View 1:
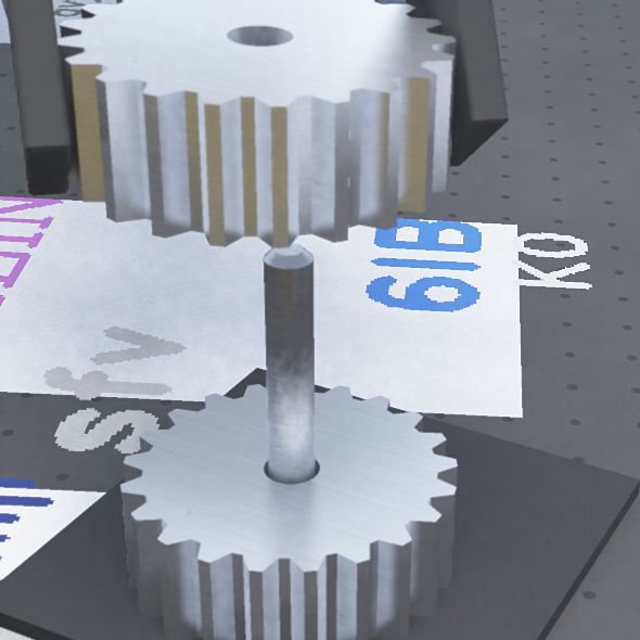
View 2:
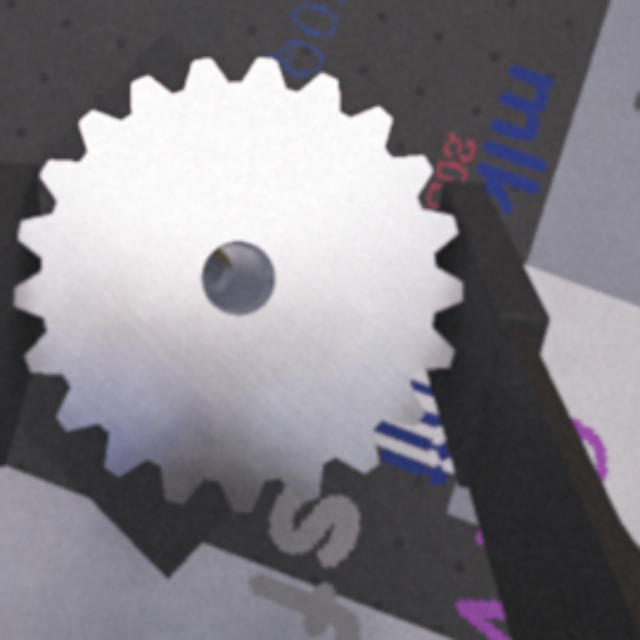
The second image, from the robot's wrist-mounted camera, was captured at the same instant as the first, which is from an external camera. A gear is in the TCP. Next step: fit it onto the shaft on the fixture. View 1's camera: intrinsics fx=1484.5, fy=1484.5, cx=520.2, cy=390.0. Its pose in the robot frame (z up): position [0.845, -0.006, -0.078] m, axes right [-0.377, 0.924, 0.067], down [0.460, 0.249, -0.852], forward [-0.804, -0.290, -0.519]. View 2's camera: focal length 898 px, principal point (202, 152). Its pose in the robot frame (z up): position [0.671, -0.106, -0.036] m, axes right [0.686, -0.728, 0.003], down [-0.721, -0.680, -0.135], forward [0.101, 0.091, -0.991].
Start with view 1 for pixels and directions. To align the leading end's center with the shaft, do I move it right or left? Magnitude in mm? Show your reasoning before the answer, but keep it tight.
Leading end at (262, 166), shaft at (288, 248)
Gap along the axis ≈ 13.0 mm
Pushed straight on, it lands at (264, 248)
Its miss has a component of 23.5 px left
Scale that way ≈ 6.87 px/mm
Offset = 23.5 / 6.87 = 3.4 mm
=> right, 3.4 mm
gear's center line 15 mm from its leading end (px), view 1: (260, 64)
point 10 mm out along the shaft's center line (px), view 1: (287, 186)
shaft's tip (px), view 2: (209, 269)
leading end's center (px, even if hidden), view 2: (233, 276)
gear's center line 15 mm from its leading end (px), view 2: (237, 277)
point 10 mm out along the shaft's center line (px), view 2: (209, 269)
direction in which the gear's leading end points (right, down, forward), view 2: [0.00, 0.13, 0.99]
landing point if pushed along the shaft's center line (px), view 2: (230, 276)
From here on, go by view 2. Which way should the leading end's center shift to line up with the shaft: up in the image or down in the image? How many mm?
up, 1.1 mm
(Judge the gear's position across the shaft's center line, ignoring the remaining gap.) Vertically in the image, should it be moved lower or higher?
Higher
